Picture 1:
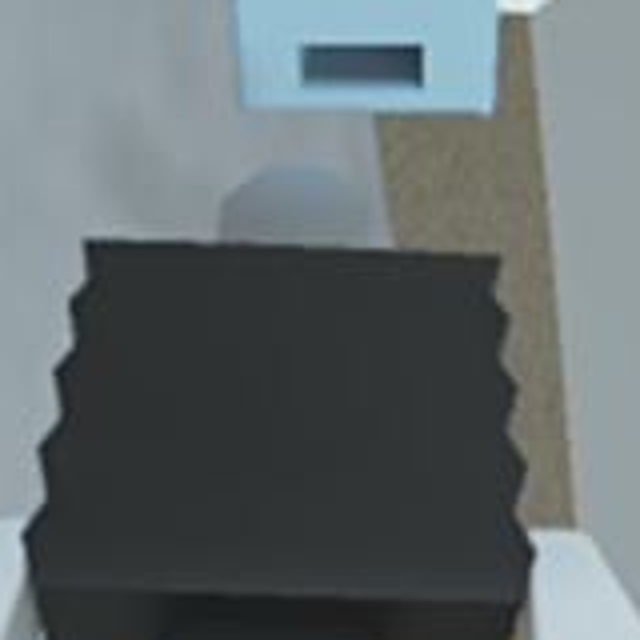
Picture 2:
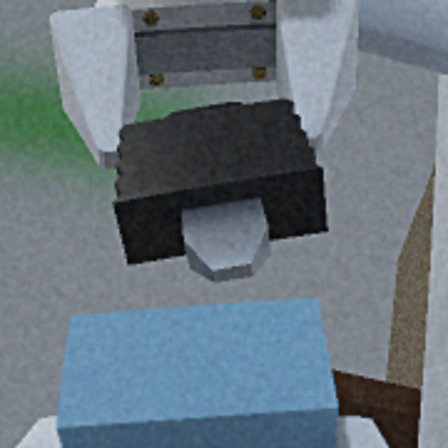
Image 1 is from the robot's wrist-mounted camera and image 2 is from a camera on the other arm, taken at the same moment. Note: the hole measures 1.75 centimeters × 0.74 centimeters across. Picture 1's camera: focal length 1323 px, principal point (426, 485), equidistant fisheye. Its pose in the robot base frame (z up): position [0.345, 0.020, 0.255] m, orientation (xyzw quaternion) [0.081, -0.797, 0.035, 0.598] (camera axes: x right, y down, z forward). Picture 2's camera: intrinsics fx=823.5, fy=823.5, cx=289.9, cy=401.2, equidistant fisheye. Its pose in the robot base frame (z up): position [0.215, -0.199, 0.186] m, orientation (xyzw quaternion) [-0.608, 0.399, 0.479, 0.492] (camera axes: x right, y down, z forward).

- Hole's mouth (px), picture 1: (361, 66)
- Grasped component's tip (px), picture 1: (296, 176)
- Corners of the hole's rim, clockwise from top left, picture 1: (297, 43), (423, 44), (423, 90), (299, 89)
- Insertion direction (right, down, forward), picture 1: [0.01, -0.72, 0.70]
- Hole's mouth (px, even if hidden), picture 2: (203, 388)
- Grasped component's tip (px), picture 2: (232, 273)
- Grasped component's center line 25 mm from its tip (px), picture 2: (222, 211)
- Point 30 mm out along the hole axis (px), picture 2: (200, 277)
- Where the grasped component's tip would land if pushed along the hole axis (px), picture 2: (241, 384)
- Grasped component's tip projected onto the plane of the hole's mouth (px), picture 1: (316, 63)

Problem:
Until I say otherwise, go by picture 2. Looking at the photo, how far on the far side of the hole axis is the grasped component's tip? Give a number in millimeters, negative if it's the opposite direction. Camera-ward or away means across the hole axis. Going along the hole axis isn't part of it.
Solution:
-1

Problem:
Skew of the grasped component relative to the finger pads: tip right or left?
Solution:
Right

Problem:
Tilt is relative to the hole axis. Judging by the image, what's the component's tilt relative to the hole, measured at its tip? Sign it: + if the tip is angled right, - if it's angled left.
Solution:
3°

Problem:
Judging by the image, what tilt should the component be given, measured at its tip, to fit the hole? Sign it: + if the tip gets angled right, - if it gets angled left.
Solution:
-3°

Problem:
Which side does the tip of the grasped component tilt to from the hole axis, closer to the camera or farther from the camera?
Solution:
Closer

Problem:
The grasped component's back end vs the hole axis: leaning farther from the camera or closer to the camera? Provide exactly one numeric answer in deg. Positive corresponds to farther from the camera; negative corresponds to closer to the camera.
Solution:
5

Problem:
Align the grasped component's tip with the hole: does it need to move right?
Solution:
No

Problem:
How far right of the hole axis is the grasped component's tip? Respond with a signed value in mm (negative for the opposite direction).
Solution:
6

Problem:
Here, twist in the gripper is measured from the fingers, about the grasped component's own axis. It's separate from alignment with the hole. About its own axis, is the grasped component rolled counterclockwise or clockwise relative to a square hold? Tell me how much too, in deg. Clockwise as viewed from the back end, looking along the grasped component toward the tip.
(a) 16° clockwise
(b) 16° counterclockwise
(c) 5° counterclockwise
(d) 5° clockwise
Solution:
d

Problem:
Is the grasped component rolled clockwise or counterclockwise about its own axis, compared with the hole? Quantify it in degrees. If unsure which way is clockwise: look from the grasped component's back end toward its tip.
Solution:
5° clockwise

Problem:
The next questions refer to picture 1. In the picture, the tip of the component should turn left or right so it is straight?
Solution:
right
